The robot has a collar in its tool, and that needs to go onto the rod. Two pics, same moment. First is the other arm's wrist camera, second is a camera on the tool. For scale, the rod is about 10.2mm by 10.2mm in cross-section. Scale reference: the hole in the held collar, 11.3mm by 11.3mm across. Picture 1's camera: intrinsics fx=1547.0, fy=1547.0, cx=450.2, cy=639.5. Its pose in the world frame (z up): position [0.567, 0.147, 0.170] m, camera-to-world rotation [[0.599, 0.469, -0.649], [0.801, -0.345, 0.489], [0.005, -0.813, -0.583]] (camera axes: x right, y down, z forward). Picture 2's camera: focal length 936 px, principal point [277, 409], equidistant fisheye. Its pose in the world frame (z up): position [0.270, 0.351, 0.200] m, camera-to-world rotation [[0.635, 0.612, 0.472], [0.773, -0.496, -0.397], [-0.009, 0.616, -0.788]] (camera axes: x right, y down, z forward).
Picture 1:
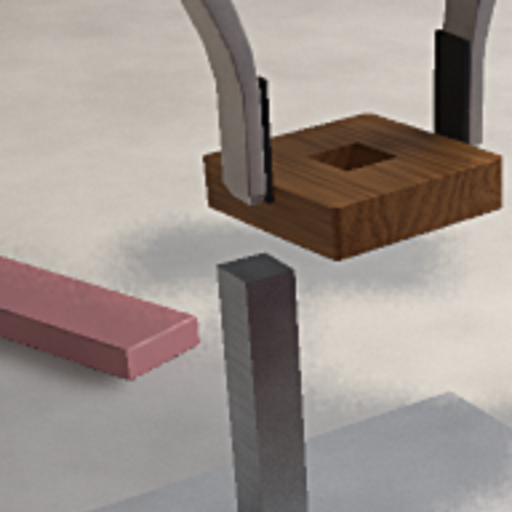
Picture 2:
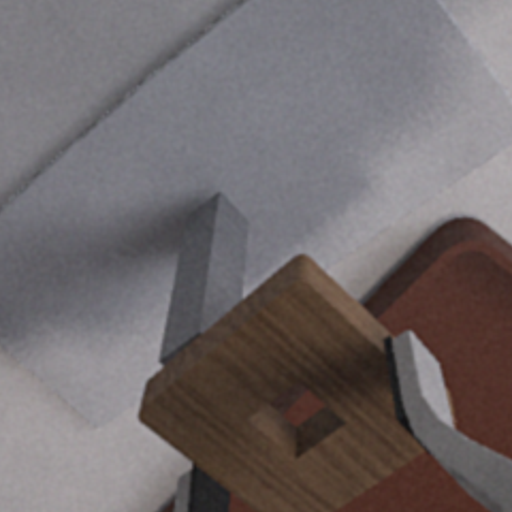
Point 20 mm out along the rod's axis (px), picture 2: [188, 435]
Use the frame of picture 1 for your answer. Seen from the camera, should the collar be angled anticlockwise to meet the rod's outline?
No
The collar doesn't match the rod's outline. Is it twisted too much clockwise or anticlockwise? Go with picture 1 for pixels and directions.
anticlockwise
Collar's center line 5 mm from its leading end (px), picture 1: [353, 178]
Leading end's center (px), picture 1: [354, 207]
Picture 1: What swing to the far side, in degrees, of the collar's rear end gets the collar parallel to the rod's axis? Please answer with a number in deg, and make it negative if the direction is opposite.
-1
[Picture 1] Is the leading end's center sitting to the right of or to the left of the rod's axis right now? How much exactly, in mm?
Right, 18.0 mm
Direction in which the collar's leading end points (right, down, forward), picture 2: [0.03, -0.60, 0.80]
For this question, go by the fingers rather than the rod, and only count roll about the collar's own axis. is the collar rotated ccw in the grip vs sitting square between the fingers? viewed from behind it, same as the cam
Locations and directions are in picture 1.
yes
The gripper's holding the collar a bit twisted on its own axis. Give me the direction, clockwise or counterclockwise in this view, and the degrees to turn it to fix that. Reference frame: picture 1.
Clockwise, 5°
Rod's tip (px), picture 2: [197, 364]
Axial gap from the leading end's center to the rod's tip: 10.5 mm
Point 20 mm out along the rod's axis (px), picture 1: [247, 155]
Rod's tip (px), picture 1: [255, 267]
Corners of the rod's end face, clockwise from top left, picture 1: [216, 264], [265, 252], [295, 269], [245, 283]
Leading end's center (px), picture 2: [297, 389]
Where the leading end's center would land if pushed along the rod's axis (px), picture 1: [356, 264]
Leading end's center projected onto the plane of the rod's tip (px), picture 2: [297, 354]
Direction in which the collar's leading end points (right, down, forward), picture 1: [0.02, 0.82, 0.57]
